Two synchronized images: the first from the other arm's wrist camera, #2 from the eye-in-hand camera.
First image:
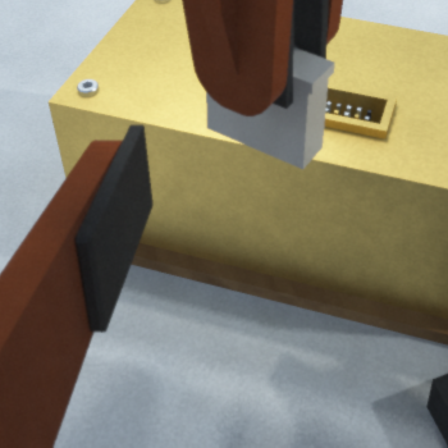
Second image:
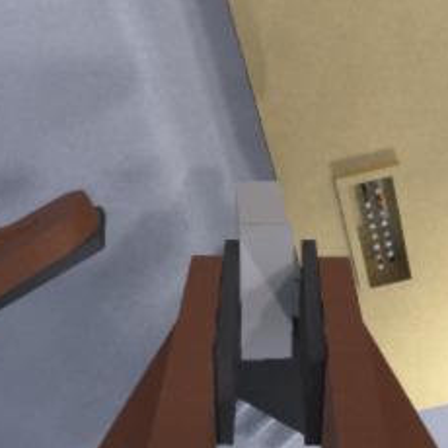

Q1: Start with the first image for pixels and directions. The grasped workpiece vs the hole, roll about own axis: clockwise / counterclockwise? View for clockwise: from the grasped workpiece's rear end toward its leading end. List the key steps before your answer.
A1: Across its leading end, its midline runs from (218, 120) to (312, 159)
Matched to the hole, that would run from (211, 127) to (318, 151)
So it's rolled about 14° clockwise
Answer: Clockwise
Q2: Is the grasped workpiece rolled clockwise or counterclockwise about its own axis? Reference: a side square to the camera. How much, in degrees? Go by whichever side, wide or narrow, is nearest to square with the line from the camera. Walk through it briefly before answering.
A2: Across its leading end, its midline runs from (218, 120) to (312, 159)
Square to the camera, that would run from (207, 137) to (320, 140)
So it's rolled about 31° clockwise
Answer: 31° clockwise
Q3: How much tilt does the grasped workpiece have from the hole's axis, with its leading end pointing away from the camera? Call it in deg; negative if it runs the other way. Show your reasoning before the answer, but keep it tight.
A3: If it were straight, the grasped workpiece would be seen about 47° from end-on
It's seen about 51° from end-on
Its rear end leans 51 - 47 = 4° farther from the camera, so its leading end points closer to the camera
Answer: -4
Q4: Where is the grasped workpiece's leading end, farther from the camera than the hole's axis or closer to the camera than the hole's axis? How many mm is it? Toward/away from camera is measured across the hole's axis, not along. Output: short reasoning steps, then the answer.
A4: The first image: leading end at (264, 139), hole at (332, 101)
The second image: leading end at (257, 236), hole at (380, 234)
Let g be the gap along the axis, d the offset away from the first image's camera, and s the offset to the right in the first image
s ≈ -12.1 mm
In the first image it looks -7.1 mm out along the axis: 0.76 g + 0.64 d + 0.03 s = -7.1
In the second image it looks -18.4 mm across the axis (right is positive): 0.98 d + 0.2 s = -18.4
Solving: g = 4.9 mm, d = -16.3 mm
Answer: 16.3 mm closer
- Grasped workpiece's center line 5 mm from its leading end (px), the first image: (264, 116)
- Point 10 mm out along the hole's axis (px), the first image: (335, 59)
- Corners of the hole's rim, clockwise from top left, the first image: (288, 79), (387, 99), (380, 124), (277, 103)
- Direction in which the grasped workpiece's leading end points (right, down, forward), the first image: [-0.06, 0.83, 0.55]
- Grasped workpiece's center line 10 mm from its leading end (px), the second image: (262, 269)
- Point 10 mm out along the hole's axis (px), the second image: (389, 266)
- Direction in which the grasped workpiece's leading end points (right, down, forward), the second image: [-0.07, -0.41, 0.91]
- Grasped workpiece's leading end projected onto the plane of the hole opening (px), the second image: (257, 221)
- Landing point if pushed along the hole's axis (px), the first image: (264, 160)
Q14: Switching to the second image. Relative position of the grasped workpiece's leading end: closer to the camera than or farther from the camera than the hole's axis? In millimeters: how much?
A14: 5.8 mm closer
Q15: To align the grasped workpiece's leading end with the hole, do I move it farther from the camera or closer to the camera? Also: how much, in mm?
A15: 5.8 mm farther
